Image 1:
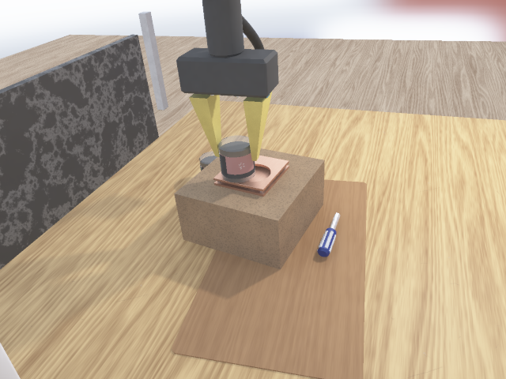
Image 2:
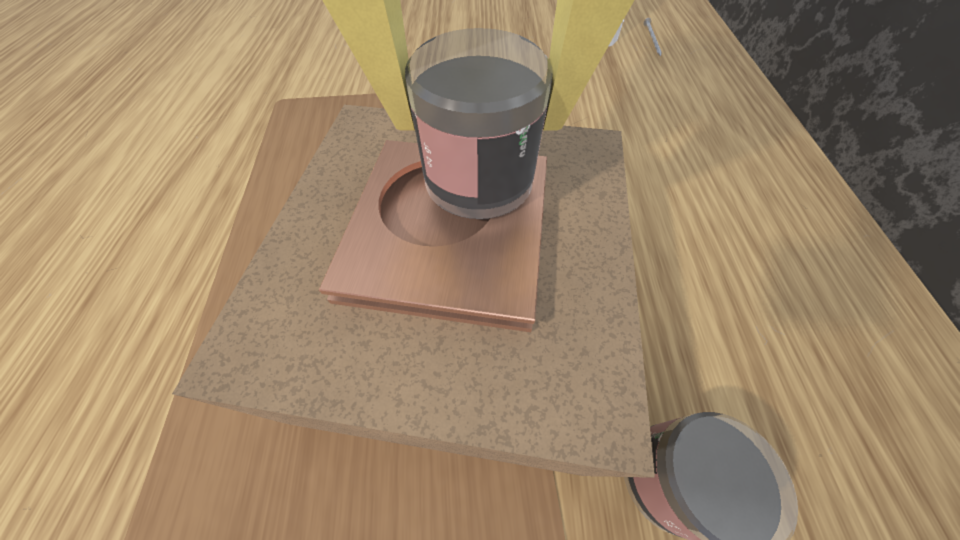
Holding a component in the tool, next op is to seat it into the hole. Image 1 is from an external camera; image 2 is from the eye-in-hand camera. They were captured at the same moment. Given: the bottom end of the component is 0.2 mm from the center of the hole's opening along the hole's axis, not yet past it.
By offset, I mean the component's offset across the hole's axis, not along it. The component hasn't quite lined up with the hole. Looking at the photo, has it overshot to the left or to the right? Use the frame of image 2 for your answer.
It has overshot to the right.
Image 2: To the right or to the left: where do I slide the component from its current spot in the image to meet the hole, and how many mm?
To the left, 19.2 mm
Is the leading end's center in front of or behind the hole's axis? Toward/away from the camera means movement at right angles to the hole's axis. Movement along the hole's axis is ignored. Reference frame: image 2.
behind
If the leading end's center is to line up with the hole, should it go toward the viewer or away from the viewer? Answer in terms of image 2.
toward
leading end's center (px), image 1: (238, 174)
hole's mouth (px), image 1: (253, 172)
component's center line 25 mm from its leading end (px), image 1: (237, 159)
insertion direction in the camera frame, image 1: [0.07, 0.84, 0.54]
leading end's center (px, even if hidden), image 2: (479, 180)
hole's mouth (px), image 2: (437, 198)
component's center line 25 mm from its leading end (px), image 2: (478, 133)
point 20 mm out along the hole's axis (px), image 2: (431, 162)
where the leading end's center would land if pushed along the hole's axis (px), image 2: (479, 180)
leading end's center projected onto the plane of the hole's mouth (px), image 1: (238, 174)
